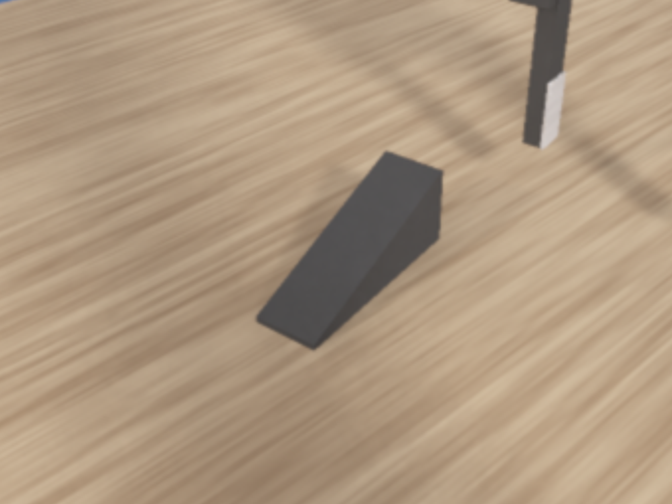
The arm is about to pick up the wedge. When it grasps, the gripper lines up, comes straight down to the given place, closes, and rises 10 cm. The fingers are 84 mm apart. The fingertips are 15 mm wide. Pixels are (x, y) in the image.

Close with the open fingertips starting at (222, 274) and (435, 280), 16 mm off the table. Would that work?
No
